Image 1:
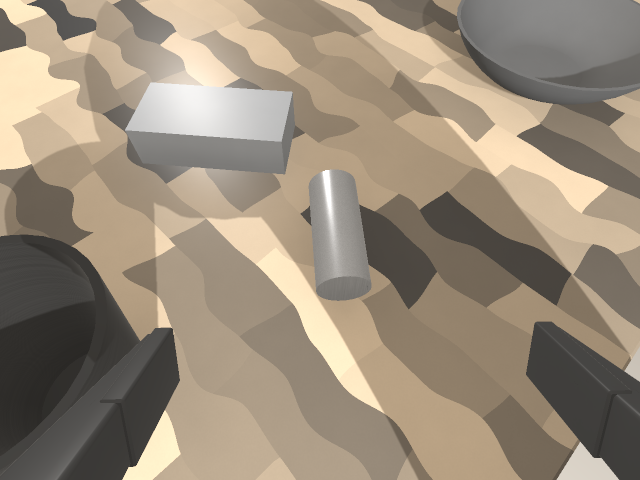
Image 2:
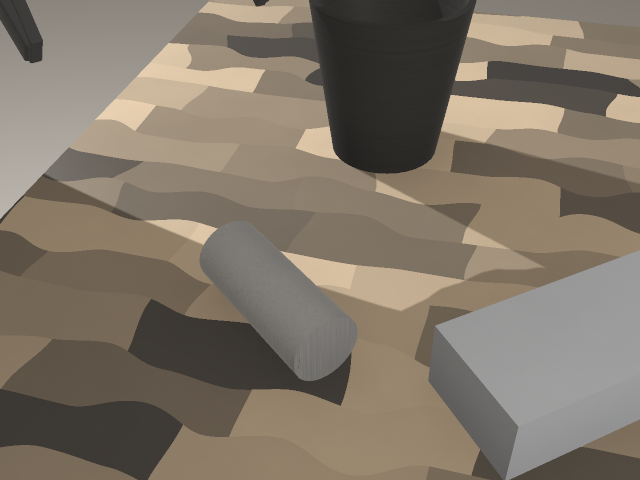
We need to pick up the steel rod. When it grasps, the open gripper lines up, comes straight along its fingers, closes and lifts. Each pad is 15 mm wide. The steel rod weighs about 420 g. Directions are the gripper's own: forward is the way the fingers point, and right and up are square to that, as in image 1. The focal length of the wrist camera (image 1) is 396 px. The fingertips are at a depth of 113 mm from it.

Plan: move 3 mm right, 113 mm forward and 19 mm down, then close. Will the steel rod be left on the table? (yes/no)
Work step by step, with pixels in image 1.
Open fingertips: [252, 269] and [427, 267]
Their height above the table: 12 mm
Way in: clear.
The fingers overlap it by 23 mm from their tips.
Width at the pads: 30 mm
Once gripped, the pads press on it head-on.
Weight: about 420 g
Center of mass: [337, 233]
The pads can hold that.
Answer: no
